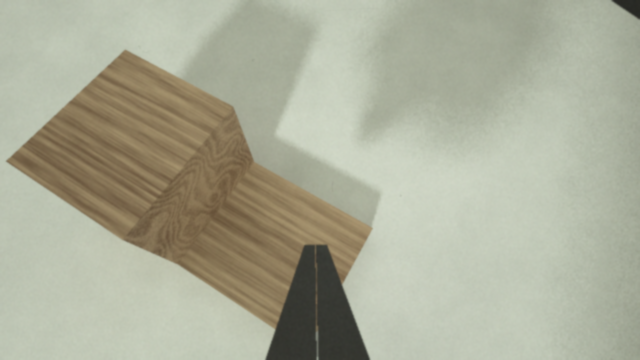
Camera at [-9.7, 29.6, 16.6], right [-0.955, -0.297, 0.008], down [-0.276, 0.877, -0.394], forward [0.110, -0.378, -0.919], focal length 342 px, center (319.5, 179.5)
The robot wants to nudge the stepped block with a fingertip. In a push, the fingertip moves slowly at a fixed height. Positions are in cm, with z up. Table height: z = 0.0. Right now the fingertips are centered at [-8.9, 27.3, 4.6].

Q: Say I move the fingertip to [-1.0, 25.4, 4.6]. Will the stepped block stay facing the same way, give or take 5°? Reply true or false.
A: true

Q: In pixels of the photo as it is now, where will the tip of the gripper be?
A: [138, 146]

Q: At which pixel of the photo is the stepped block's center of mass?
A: [187, 187]

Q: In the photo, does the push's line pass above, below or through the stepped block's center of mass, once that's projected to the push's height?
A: Through it

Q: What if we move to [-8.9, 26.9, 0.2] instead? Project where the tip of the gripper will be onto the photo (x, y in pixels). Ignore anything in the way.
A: [319, 261]

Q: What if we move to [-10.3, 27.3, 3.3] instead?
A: [349, 270]

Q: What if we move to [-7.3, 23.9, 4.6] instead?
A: [301, 156]

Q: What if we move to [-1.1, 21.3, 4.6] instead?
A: [187, 68]

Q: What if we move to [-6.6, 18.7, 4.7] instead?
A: [323, 53]

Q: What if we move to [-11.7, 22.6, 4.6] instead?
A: [419, 159]

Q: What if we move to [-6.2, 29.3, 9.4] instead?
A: [159, 258]
